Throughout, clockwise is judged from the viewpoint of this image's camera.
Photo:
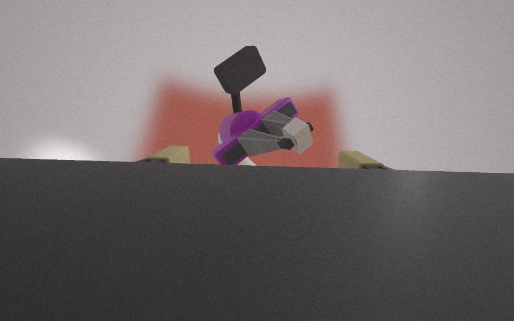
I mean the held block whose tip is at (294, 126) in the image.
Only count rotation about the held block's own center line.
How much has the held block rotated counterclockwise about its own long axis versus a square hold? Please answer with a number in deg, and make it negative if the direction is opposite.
1
